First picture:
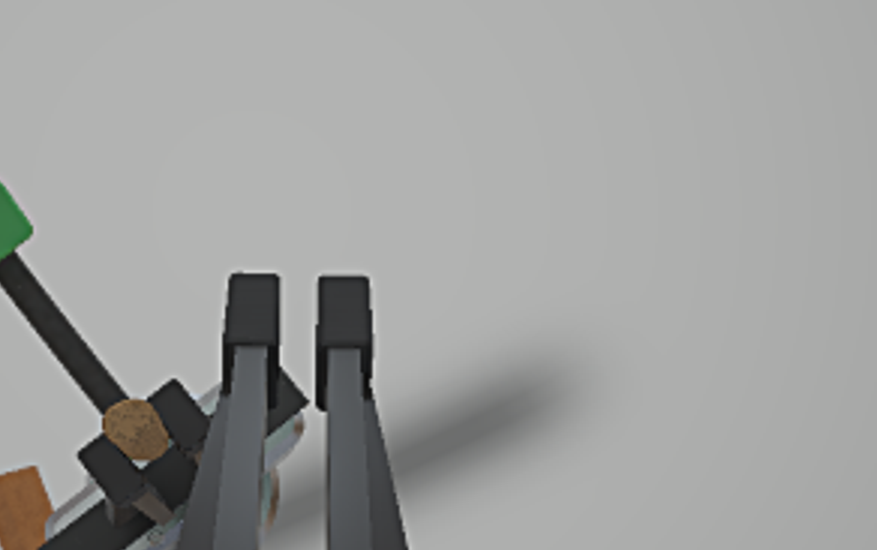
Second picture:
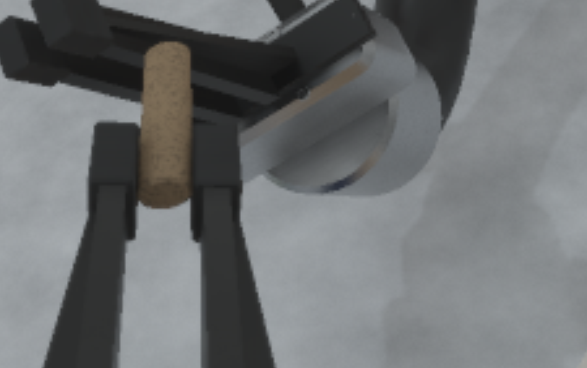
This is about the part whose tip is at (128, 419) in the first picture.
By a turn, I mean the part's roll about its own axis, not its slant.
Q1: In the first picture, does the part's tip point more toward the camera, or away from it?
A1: toward
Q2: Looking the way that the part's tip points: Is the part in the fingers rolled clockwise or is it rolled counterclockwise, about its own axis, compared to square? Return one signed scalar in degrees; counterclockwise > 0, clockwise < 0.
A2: 16
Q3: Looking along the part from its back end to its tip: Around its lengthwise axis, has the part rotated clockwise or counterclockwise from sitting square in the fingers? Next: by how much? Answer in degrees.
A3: 16 degrees counterclockwise
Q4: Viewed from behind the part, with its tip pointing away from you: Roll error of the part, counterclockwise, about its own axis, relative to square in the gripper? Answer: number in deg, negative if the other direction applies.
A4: 16
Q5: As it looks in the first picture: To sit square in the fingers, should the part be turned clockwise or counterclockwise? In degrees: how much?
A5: 16 degrees counterclockwise
